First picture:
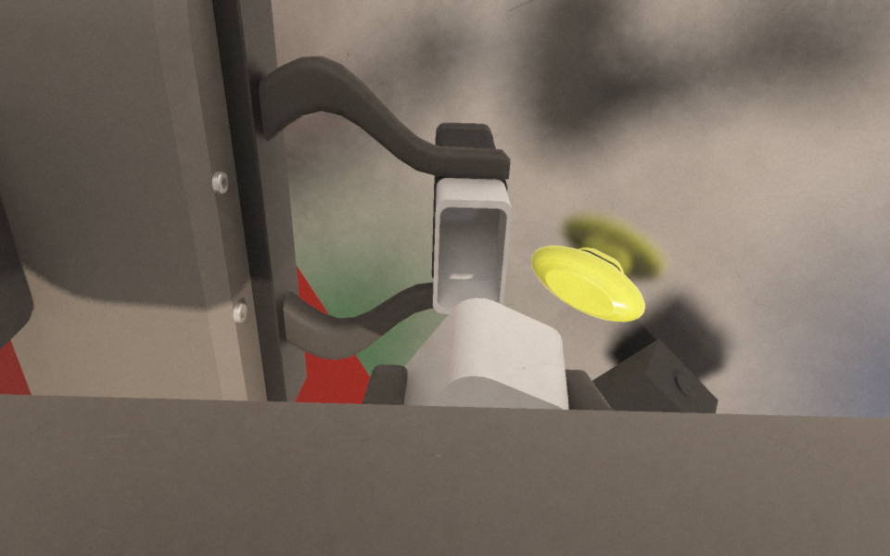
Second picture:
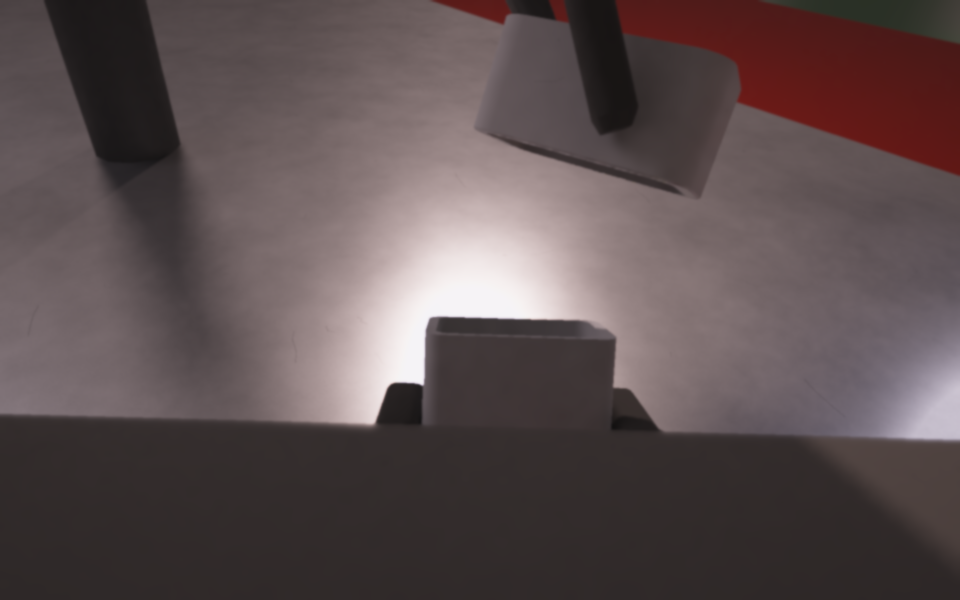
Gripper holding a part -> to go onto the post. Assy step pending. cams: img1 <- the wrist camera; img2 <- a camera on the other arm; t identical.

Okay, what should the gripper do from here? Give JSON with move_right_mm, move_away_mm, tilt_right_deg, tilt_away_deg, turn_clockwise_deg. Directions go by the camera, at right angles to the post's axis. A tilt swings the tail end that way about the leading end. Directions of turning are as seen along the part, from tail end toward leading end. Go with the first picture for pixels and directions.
{"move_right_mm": 1.4, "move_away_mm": -9.9, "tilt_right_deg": 6, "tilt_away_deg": -15, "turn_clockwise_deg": -27}
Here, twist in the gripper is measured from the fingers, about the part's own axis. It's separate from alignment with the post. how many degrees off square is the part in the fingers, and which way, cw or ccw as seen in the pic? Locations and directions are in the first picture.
27° cw
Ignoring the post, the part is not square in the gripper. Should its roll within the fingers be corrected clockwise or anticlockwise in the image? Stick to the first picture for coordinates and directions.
Anticlockwise
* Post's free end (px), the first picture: (470, 260)
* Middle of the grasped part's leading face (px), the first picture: (473, 363)
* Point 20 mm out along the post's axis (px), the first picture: (475, 303)
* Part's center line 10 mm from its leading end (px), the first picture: (471, 405)
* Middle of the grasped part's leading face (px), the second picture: (586, 164)
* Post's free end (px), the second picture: (517, 326)
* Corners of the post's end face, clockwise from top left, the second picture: (429, 315), (596, 320), (620, 339), (423, 334)
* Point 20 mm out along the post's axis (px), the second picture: (522, 205)
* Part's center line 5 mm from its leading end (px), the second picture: (596, 134)
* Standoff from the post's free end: 27 mm
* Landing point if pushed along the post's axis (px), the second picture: (577, 328)
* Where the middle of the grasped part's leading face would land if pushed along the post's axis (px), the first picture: (468, 296)
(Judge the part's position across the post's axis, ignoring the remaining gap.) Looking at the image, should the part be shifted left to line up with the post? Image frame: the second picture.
Yes
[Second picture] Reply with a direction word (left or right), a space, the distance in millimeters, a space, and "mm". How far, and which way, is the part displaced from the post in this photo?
right 10 mm
